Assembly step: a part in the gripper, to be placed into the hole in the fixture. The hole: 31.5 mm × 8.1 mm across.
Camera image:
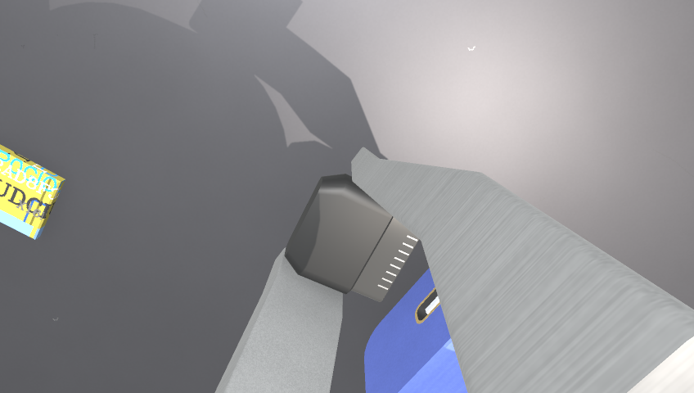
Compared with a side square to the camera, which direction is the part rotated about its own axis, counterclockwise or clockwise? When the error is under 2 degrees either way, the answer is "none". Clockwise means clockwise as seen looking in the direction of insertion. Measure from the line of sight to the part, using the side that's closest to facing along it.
Clockwise
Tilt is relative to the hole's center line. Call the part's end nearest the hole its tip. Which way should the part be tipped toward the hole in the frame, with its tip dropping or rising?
dropping
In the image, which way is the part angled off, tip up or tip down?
Tip up
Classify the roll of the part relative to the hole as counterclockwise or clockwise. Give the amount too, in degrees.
Counterclockwise, 0.3 degrees
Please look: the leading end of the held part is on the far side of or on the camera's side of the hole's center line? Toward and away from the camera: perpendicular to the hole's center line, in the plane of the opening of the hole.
Camera's side
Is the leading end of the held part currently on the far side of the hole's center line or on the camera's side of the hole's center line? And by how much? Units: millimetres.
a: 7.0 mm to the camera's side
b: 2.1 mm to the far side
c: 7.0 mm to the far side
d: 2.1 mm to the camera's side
a
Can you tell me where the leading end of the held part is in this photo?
(401, 260)
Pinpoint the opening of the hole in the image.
(447, 284)
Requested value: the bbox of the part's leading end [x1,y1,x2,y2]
[378, 216, 427, 302]
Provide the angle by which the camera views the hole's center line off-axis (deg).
63.0 degrees
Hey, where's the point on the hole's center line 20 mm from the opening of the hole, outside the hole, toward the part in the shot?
(401, 252)
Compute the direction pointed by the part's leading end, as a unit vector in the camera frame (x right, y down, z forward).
[0.89, 0.41, 0.19]
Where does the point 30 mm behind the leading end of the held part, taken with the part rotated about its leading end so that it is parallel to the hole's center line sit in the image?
(324, 206)
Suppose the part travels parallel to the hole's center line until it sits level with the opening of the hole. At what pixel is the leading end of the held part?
(452, 295)
